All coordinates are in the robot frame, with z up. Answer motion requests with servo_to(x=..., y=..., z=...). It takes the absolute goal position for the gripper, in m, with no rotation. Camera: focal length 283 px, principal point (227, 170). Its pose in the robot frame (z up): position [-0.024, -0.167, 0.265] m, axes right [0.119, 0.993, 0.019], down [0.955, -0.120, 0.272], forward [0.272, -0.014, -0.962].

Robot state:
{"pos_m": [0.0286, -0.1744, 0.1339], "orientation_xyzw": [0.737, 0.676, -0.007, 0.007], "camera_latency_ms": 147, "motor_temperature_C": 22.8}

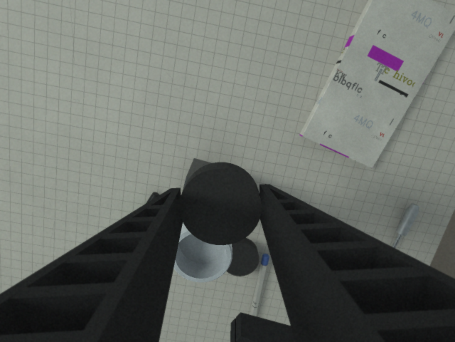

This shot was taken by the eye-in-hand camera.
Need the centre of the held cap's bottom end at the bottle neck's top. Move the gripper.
servo_to(x=0.0628, y=-0.1903, z=0.1296)
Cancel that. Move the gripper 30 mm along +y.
servo_to(x=0.0286, y=-0.1444, z=0.1339)
